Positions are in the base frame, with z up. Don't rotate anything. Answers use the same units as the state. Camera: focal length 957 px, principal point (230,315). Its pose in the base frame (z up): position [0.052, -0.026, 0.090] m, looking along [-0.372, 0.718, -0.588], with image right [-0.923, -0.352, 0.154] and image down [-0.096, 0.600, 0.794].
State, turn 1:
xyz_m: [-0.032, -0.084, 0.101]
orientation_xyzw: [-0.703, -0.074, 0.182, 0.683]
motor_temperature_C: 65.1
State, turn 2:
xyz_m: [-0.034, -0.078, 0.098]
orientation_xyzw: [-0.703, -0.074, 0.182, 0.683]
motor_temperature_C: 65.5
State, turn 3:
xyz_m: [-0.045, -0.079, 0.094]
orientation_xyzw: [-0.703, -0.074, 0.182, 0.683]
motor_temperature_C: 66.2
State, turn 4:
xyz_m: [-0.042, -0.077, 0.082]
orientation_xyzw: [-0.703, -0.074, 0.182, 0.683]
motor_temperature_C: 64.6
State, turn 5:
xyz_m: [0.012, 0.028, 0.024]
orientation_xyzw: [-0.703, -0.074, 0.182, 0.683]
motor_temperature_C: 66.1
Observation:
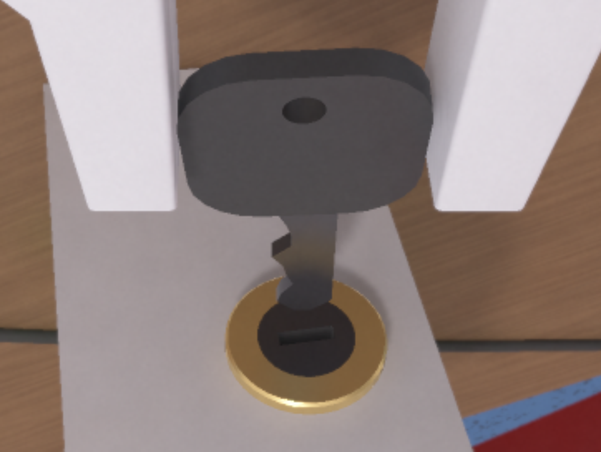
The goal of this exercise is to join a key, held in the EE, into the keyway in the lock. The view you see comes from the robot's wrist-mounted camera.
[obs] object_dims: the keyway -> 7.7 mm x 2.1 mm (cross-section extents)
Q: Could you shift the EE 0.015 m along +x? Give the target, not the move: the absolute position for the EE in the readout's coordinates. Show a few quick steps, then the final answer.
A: Now at [0.012, 0.028, 0.024]
Move by [0.015, 0.000, 0.000]
x: 0.012 + 0.015 = 0.027
y: 0.028 + 0.000 = 0.028
z: 0.024 + 0.000 = 0.024
So: [0.027, 0.028, 0.024]
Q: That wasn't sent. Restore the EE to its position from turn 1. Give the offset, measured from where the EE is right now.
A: [-0.044, -0.112, 0.077]
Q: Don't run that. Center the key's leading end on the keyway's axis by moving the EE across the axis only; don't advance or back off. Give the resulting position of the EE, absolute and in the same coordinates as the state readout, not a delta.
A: [0.012, 0.028, 0.026]
